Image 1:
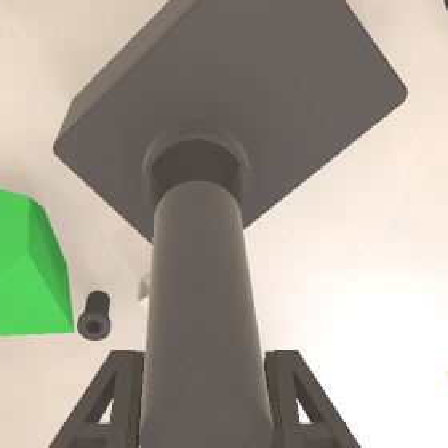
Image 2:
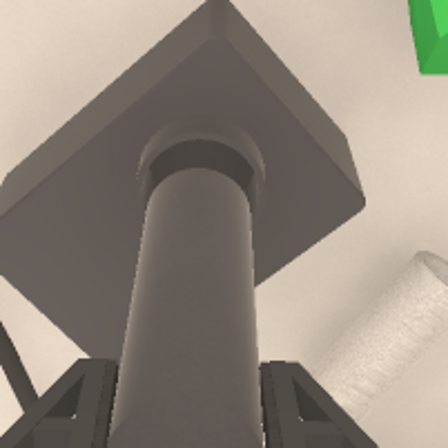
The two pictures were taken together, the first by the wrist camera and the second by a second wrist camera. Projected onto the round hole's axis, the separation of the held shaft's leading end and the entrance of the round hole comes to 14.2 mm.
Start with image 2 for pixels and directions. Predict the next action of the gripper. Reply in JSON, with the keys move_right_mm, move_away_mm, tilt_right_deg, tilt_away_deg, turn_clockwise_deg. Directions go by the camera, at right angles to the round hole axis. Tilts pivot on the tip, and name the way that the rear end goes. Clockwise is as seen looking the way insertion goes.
{"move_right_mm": 0.2, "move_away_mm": 2.0, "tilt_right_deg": 0, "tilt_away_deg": 1, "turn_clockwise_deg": 0}
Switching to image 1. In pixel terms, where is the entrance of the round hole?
(196, 187)
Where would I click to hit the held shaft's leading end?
(197, 220)
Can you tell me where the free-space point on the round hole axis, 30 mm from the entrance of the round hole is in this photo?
(198, 245)
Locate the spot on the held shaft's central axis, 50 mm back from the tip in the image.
(203, 353)
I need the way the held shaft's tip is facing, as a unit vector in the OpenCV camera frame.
[-0.03, -0.60, 0.80]
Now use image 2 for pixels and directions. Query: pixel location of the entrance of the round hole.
(200, 194)
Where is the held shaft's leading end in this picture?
(198, 216)
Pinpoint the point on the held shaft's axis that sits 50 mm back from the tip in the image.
(190, 365)
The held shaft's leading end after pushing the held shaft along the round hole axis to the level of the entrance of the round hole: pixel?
(200, 185)
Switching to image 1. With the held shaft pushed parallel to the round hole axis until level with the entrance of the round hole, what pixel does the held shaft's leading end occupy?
(196, 195)
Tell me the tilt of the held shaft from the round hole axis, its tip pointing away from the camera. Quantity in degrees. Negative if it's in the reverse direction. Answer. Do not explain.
-1
